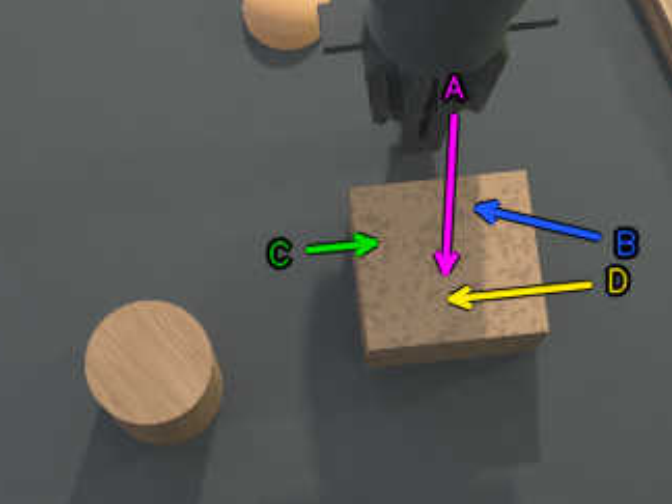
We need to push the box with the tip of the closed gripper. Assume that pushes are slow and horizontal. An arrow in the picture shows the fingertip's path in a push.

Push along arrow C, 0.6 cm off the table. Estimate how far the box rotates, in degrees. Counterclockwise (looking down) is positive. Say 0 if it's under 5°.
-10

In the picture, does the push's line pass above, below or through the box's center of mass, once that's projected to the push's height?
Above it

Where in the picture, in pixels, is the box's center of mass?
(444, 270)

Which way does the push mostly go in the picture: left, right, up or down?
right

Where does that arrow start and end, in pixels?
From (308, 250) to (373, 243)
